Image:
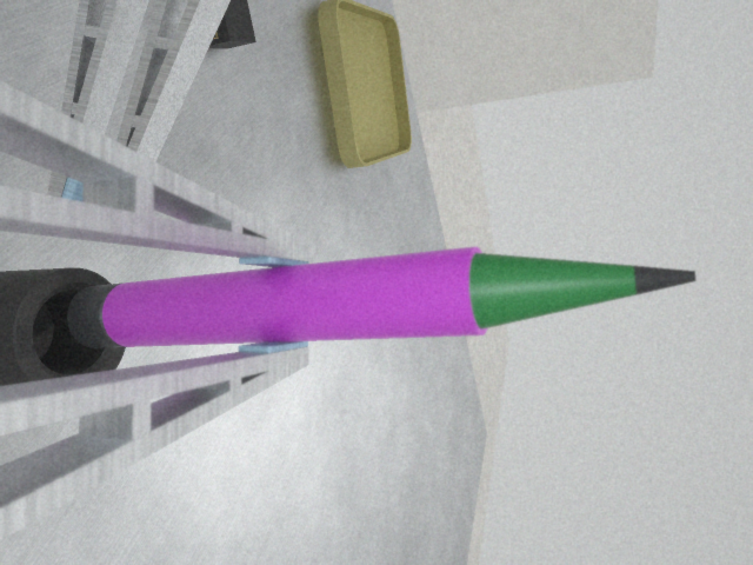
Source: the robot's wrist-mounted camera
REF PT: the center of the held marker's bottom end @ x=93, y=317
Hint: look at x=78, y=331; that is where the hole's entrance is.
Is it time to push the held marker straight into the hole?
Not yet. Swing the held marker's back end 2° down in the image and 3° away from the camera, pivoting on its leading end. Move the held marker 4 mm down in the image and 2 mm toward the camera. Then guide it straight in.
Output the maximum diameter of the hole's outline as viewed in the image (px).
86 px
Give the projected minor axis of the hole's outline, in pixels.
74 px
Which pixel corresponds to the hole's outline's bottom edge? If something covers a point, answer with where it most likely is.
x=76, y=374
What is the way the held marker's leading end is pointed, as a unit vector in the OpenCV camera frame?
[-0.90, 0.07, 0.42]
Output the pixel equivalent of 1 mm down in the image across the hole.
4.1
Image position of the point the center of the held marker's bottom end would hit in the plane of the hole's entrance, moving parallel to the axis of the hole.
x=85, y=317
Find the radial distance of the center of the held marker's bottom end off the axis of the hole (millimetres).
4 mm
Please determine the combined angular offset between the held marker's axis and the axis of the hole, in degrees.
4°
